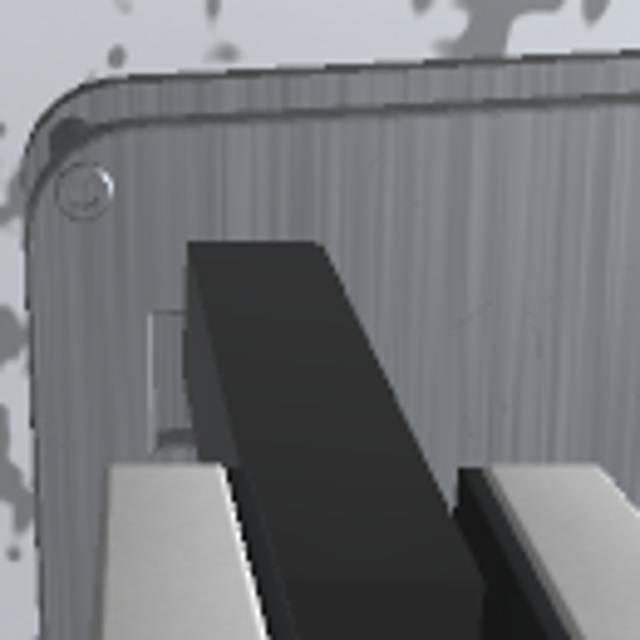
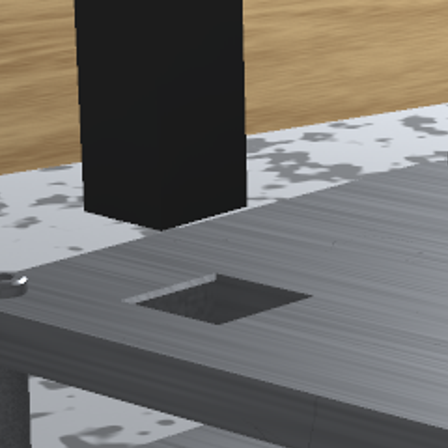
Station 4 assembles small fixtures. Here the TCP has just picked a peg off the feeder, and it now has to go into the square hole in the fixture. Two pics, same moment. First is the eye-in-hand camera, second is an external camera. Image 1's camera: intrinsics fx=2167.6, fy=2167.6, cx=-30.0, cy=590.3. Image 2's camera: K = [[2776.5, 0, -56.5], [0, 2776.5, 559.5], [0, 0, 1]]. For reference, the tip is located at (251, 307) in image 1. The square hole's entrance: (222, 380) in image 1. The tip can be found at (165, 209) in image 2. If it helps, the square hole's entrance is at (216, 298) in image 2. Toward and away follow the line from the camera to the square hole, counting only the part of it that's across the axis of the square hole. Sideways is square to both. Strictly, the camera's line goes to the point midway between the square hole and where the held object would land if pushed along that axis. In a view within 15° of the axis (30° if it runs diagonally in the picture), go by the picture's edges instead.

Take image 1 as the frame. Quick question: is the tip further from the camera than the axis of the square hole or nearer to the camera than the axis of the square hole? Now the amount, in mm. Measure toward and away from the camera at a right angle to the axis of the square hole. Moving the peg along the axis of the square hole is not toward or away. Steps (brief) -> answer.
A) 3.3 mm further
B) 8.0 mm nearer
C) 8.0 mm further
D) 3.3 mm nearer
Image 1: tip at (251, 307), square hole at (222, 380)
Image 2: tip at (165, 209), square hole at (216, 298)
Let g be the gap along the axis, d the offset away from image 1's camera, and s the offset to the right in image 1
s ≈ 5.0 mm
In image 1 it looks -5.4 mm out along the axis: 0.31 g + 0.95 d - 0.04 s = -5.4
In image 2 it looks 9.4 mm out along the axis: 0.96 g - 0.11 d + 0.24 s = 9.4
Solving: g = 7.6 mm, d = -8.0 mm
Final answer: B

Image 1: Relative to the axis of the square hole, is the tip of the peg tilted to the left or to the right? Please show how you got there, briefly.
Tip at (251, 307)
50 mm back along its center line: (310, 498)
If it were straight, that would be at (334, 493)
The difference has a component of 23.7 px to the left
At about 14.56 px/mm, that's 23.7 / 14.56 = 1.6 mm
Its back end leans asin(1.6 / 50) = 2° that way, so its tip points to the right
Final answer: right

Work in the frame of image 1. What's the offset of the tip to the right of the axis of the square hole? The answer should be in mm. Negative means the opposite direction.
5.0
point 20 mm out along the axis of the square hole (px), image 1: (246, 447)
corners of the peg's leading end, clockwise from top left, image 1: (186, 241), (322, 242), (314, 372), (181, 371)
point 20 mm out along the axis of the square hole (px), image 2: (214, 105)
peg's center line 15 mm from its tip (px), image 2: (160, 67)
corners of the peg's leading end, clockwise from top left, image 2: (84, 211), (169, 187), (247, 206), (161, 231)
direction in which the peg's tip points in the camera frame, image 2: [0.07, 0.92, 0.38]
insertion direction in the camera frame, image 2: [0.05, 0.93, 0.35]
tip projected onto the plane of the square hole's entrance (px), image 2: (166, 279)
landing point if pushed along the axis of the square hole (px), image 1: (241, 286)
